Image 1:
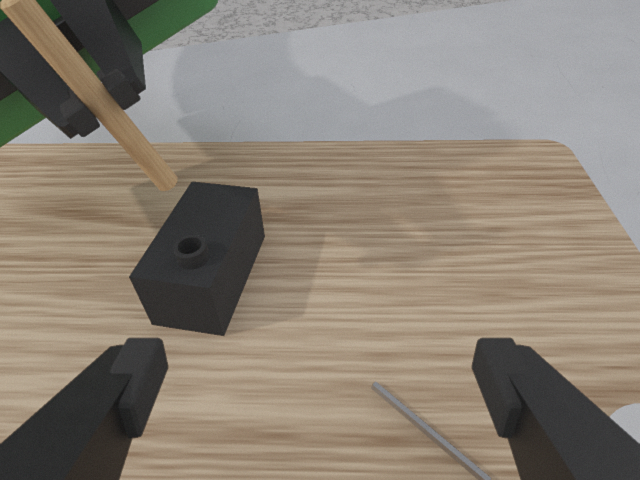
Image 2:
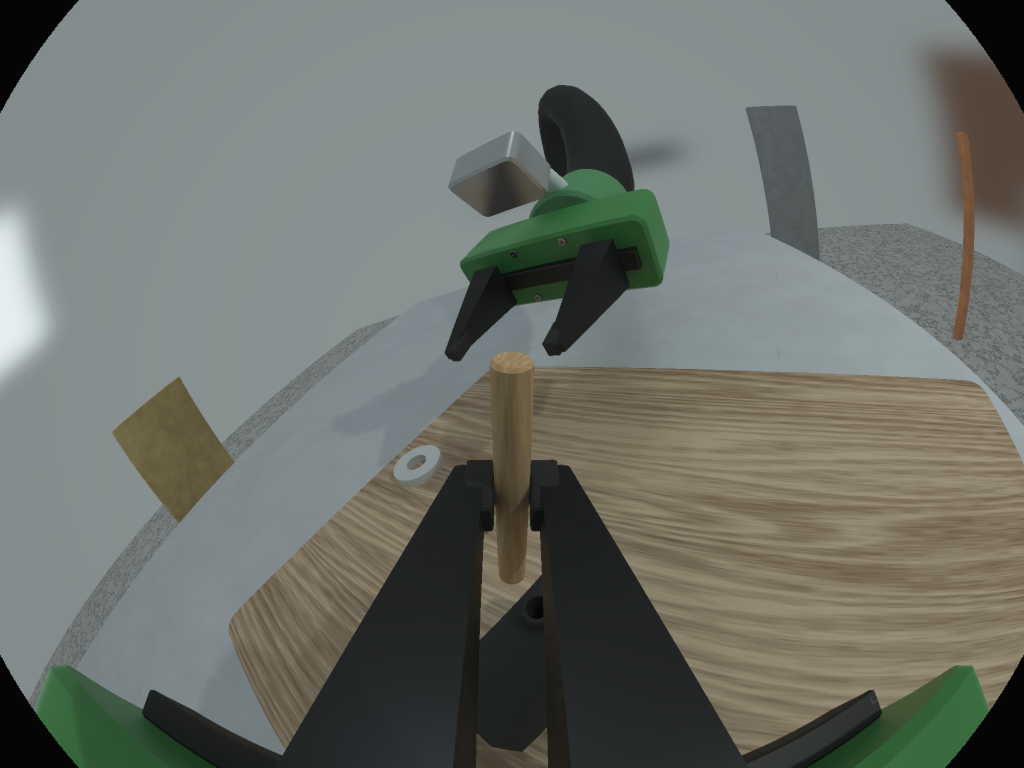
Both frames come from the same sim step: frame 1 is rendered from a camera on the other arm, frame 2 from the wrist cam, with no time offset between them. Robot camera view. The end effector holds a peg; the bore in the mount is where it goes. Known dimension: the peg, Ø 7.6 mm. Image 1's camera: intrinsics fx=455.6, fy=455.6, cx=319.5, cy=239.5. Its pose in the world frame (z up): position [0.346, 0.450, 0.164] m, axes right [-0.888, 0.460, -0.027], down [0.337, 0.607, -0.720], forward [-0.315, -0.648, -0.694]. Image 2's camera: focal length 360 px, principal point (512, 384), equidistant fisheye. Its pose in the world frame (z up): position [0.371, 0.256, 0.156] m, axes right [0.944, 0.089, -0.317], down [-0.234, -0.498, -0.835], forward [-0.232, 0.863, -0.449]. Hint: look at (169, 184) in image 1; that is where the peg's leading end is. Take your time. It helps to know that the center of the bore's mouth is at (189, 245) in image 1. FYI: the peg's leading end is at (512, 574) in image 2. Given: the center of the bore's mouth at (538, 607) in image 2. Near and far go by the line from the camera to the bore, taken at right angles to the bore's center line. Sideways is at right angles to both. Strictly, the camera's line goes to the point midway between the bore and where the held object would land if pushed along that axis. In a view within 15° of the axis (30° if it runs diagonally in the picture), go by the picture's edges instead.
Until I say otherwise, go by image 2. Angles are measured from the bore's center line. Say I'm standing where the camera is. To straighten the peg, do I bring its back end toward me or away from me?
Away
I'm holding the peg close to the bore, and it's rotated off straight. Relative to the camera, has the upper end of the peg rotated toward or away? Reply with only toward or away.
toward
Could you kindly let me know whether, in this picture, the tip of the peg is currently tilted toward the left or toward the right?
The tip is tilted toward the left.
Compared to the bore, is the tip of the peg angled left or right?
Left.
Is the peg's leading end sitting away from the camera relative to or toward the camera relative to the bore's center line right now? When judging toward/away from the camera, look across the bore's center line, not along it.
toward
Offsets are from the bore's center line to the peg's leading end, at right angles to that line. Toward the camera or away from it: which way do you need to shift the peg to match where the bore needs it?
Away
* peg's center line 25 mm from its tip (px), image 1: (124, 130)
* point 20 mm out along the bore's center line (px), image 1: (177, 206)
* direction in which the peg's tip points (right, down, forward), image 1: [0.30, 0.57, 0.76]
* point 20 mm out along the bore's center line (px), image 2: (521, 581)
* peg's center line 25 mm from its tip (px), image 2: (512, 522)
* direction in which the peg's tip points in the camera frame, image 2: [0.00, 0.87, 0.49]
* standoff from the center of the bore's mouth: 29 mm
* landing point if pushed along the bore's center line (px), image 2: (538, 612)
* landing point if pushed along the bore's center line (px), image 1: (187, 242)
